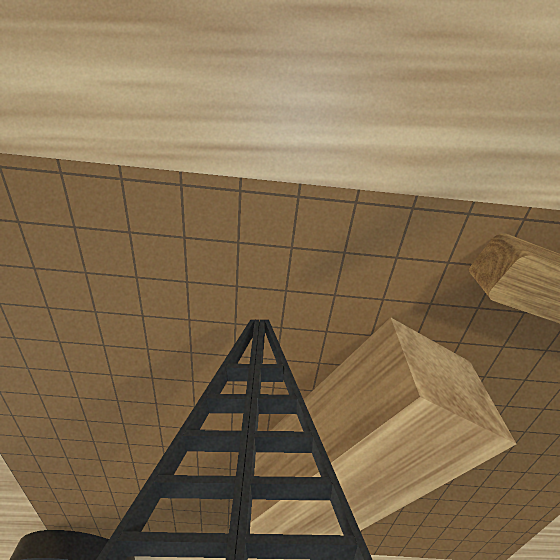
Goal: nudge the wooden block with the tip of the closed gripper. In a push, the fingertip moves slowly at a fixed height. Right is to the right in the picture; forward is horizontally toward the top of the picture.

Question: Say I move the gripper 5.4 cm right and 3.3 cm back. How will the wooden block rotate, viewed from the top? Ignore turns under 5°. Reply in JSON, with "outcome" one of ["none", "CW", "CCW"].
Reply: {"outcome": "CW"}

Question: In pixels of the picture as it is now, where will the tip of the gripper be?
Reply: (392, 387)

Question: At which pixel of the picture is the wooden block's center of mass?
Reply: (344, 453)
